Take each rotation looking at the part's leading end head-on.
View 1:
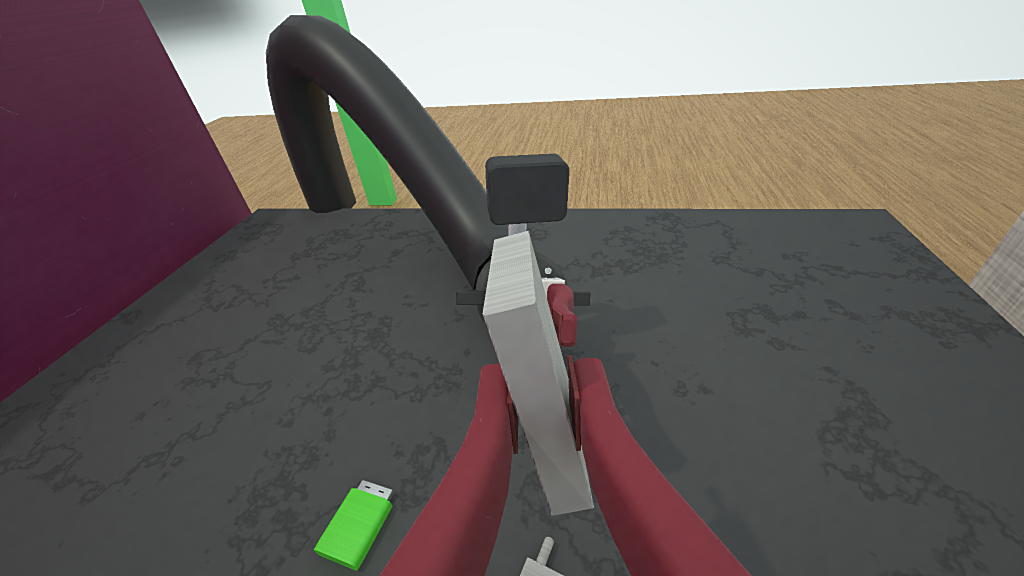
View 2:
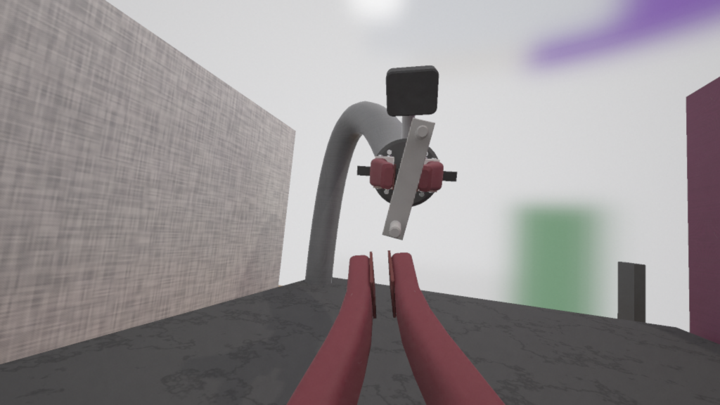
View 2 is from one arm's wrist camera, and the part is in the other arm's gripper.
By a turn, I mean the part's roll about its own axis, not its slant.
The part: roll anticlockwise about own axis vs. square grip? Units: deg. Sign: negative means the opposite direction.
-10
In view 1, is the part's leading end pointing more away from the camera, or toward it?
Away
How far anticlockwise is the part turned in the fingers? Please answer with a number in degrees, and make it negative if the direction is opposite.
-10
